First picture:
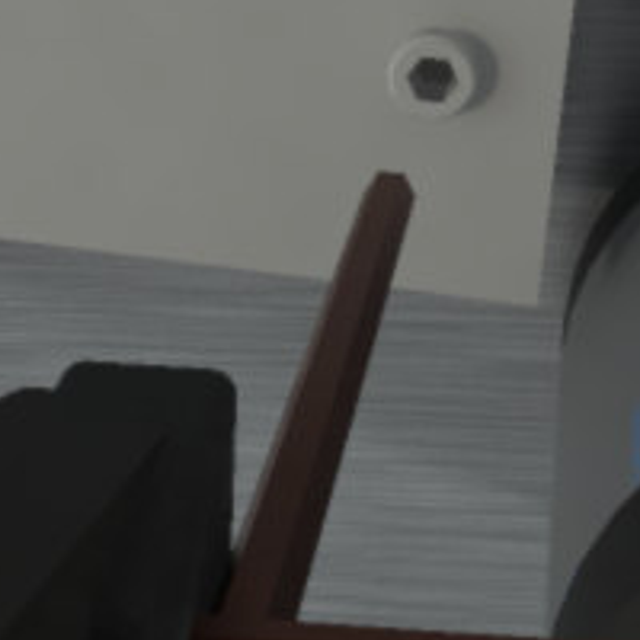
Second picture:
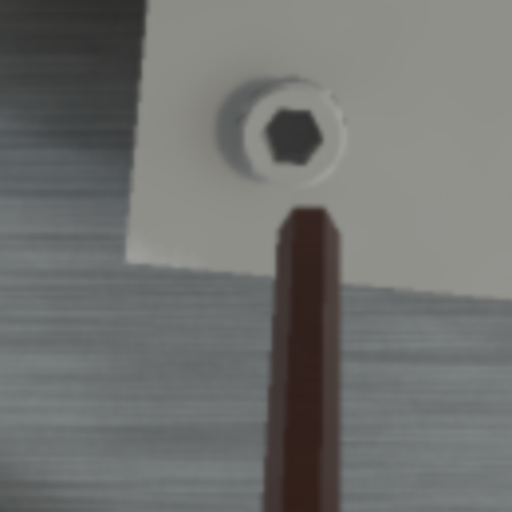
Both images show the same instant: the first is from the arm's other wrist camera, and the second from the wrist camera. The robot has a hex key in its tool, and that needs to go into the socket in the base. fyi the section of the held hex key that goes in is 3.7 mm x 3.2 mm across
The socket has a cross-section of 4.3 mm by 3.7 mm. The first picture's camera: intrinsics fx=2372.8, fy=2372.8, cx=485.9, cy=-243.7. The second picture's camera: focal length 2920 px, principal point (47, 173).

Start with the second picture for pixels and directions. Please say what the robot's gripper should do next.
Swing the hex key's tail end 8.9° up in the image, pivoting on its tip. Twist it 3.7° clockwise, as seen from its tail end. Shift the hex key 1.0 mm left and 1.0 mm up in the image. Then slide it straight in.

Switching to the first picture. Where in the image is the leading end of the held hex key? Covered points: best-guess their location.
(390, 193)

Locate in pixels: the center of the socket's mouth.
(432, 80)

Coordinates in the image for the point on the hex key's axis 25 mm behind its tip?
(355, 301)

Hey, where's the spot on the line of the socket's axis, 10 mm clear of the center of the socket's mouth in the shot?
(422, 126)

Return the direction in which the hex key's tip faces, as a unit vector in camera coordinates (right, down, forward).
[0.04, -0.07, 1.00]

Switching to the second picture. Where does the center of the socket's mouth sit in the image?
(292, 136)

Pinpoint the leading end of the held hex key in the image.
(308, 230)

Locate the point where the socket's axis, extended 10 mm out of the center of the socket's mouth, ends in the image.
(292, 165)

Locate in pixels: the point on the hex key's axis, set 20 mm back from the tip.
(304, 368)

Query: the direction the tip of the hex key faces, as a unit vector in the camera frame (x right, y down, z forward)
[0.09, -0.34, 0.93]

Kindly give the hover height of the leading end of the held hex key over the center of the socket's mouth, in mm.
24.9

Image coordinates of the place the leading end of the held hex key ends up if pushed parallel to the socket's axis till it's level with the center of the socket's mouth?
(307, 151)

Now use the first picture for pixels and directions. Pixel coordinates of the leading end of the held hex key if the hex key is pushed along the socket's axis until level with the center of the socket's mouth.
(420, 68)
